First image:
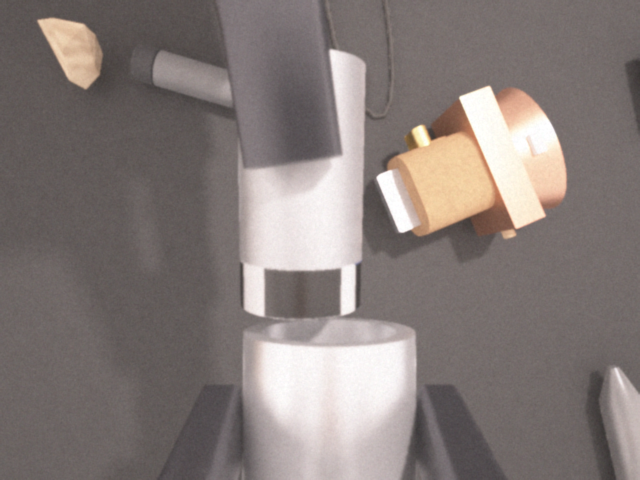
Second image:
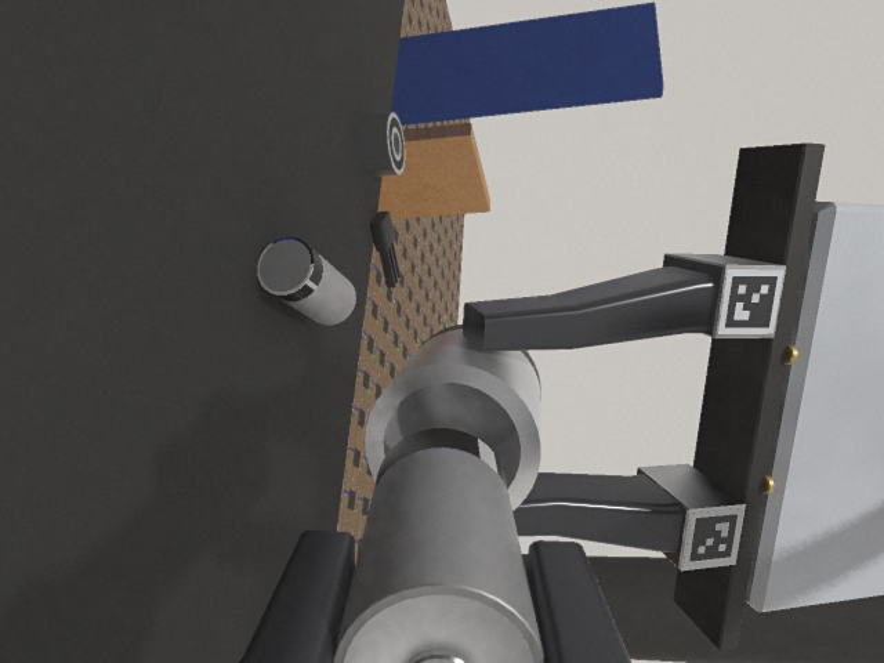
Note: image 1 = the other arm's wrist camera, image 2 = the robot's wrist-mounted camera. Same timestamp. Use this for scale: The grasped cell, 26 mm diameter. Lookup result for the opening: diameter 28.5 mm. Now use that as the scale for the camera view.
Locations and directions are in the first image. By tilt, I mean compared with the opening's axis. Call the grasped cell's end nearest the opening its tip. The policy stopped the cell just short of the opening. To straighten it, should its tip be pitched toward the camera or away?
Its tip should be pitched toward the camera.

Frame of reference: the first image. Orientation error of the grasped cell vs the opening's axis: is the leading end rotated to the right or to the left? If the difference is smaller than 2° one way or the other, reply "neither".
neither

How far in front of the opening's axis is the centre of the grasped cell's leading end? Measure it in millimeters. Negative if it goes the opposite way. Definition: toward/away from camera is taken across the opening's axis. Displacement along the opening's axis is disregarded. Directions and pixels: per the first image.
-1.0

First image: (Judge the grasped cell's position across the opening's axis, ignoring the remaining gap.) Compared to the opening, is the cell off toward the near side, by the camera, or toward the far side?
Toward the far side, 1.0 mm.
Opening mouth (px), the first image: x=329, y=329
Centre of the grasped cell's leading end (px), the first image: x=300, y=303
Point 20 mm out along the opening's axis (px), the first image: x=329, y=237
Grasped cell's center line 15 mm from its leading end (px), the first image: x=301, y=234
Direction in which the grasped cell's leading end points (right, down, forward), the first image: [-0.01, 0.99, 0.12]
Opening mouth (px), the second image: x=451, y=449
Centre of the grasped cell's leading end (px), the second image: x=441, y=488
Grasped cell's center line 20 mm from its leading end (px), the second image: x=440, y=543
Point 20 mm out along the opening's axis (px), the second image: x=434, y=494
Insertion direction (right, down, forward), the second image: [0.16, -0.21, 0.96]
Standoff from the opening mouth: 5.6 mm
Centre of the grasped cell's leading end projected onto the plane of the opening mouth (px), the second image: x=445, y=476
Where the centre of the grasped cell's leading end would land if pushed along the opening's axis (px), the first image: x=300, y=328
